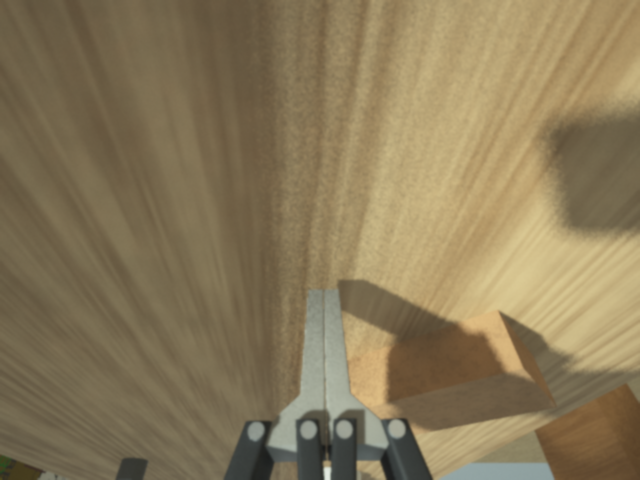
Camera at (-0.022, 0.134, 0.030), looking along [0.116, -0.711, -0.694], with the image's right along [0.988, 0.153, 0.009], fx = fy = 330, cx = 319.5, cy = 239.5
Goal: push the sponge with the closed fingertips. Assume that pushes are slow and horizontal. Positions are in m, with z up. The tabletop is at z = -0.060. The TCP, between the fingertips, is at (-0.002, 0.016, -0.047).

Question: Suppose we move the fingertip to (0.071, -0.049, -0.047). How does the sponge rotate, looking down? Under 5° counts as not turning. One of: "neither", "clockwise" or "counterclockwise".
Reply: neither

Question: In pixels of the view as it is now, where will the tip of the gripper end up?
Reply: (428, 374)

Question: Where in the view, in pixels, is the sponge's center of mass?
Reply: (435, 385)

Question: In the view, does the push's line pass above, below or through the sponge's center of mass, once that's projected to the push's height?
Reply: Through it

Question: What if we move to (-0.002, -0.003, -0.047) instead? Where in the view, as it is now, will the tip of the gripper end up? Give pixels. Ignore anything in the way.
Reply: (317, 327)

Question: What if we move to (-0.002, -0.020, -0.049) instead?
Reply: (312, 342)

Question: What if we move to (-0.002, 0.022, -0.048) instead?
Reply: (326, 296)
